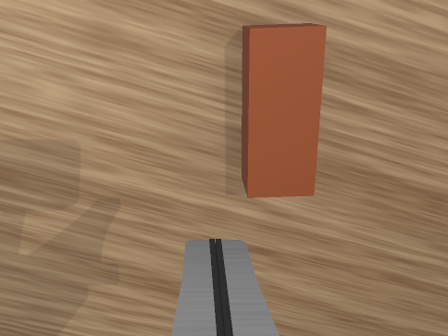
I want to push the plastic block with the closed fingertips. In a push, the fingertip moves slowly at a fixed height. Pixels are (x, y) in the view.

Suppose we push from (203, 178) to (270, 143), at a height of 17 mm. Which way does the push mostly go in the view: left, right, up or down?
right

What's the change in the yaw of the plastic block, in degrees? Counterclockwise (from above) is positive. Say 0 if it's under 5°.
21
